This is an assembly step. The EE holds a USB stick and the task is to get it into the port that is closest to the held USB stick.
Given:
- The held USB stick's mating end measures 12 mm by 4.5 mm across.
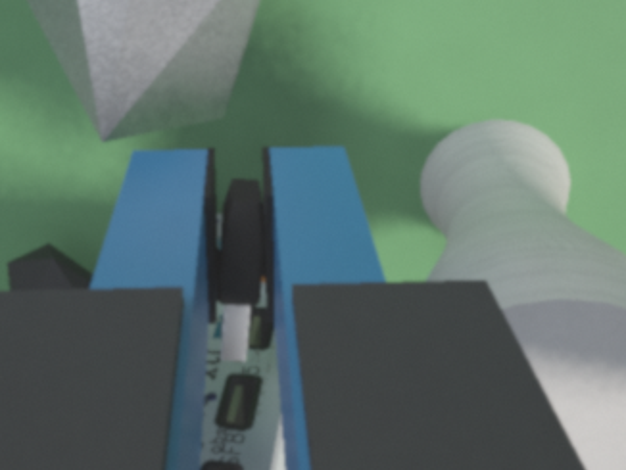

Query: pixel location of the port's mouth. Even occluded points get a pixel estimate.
x=239, y=400
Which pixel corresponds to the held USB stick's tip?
x=233, y=343
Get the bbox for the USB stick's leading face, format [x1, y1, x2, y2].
[220, 325, 246, 362]
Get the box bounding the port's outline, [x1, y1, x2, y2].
[220, 376, 257, 425]
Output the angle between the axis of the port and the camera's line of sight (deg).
48
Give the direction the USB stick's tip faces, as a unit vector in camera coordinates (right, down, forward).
[-0.08, 0.96, 0.28]
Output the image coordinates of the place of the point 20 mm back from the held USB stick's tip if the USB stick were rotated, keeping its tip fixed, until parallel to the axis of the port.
x=230, y=249
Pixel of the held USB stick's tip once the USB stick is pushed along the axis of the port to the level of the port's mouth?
x=235, y=394
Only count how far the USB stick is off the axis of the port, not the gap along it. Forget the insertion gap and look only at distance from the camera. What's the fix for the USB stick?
Move it toward the camera.
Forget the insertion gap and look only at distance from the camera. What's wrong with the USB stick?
Too far from the camera.
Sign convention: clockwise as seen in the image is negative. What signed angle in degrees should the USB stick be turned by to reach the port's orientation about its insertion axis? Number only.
-10
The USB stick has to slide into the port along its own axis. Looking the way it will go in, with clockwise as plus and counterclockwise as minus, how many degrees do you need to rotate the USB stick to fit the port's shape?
+10°
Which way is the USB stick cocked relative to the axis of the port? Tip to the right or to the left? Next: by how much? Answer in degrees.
6 degrees left
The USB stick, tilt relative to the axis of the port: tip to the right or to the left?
left
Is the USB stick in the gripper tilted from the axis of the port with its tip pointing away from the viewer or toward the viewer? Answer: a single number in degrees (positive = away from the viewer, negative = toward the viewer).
-6
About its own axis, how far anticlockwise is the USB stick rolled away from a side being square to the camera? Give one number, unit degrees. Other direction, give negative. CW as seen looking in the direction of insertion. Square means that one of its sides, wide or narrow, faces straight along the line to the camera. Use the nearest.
2
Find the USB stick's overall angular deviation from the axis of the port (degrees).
8
